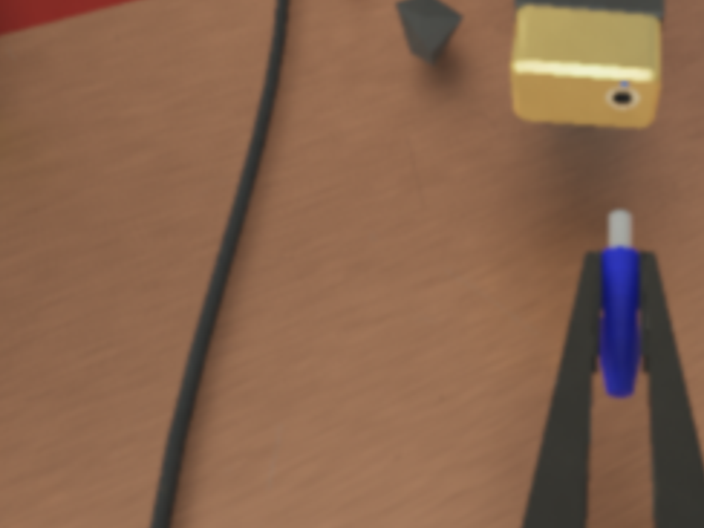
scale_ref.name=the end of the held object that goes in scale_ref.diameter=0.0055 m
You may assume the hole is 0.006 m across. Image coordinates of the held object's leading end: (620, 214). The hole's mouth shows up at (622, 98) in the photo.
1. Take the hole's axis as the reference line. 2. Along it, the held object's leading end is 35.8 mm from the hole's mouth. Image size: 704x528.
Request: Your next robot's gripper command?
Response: It's lined up and straight, so slide it straight in.
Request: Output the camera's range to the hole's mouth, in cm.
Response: 18.0 cm
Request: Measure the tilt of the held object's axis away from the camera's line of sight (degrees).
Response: 59°
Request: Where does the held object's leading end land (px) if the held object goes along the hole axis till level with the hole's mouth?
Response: (622, 97)
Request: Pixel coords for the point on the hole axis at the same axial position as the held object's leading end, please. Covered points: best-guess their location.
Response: (620, 214)
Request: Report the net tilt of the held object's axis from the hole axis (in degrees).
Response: 1°
